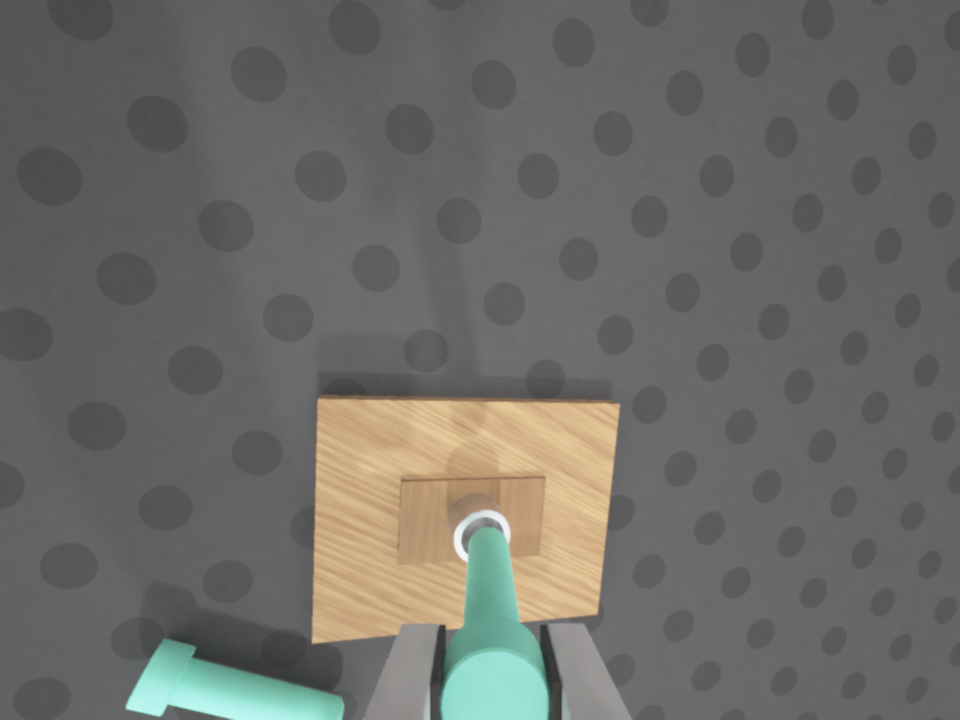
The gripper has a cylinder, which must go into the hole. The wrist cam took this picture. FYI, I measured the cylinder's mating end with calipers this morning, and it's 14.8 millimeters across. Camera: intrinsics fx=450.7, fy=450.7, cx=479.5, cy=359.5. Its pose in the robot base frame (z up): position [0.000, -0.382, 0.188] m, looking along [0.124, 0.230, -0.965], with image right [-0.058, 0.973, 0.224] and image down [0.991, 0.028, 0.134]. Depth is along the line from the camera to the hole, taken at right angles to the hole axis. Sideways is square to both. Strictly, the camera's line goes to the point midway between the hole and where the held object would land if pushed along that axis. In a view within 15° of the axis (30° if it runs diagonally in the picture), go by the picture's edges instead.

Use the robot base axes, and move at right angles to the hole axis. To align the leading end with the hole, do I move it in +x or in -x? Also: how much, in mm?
+x, 3 mm

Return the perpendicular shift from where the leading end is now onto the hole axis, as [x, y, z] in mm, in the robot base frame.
[3.2, 0.7, 0.0]

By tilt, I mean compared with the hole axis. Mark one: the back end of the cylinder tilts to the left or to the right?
left

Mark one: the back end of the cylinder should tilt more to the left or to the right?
right

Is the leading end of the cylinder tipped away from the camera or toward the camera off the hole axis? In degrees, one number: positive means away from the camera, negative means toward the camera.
12

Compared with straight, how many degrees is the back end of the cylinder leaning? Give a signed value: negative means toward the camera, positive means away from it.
-12°

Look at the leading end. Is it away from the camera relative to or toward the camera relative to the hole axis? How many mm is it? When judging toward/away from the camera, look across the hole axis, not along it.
toward, 3 mm

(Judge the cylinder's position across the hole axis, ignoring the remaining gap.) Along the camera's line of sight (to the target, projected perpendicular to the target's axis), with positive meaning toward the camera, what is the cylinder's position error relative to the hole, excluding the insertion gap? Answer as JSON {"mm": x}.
{"mm": 3}

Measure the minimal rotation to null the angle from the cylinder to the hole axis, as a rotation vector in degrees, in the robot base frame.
[-13, 7, 0]
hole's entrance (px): (482, 538)
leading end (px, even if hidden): (488, 545)
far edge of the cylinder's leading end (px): (493, 558)
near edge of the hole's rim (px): (474, 519)
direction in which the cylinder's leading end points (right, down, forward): [0.00, 0.00, 1.00]
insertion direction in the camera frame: [-0.22, -0.13, 0.97]
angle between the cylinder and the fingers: 0 degrees

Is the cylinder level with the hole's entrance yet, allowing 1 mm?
no
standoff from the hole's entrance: 11 mm
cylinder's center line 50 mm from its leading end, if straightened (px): (534, 646)
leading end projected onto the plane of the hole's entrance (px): (481, 530)
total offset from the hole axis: 3 mm
